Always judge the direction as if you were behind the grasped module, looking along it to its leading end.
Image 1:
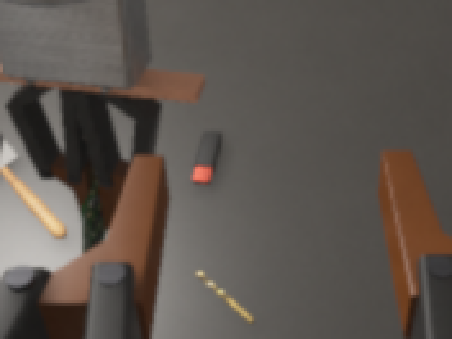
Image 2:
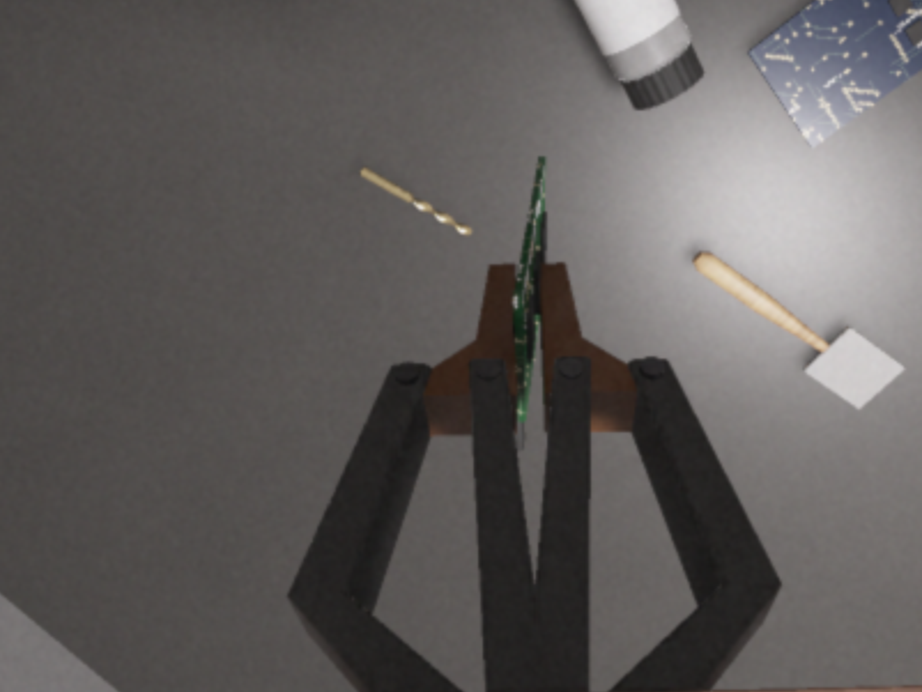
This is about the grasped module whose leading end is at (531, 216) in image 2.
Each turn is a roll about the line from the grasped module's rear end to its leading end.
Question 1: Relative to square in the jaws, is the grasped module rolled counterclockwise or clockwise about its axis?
Counterclockwise

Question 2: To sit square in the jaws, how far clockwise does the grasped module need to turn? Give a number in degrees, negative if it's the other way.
7

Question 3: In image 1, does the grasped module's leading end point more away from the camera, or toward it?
Toward

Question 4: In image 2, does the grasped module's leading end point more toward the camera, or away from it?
Toward
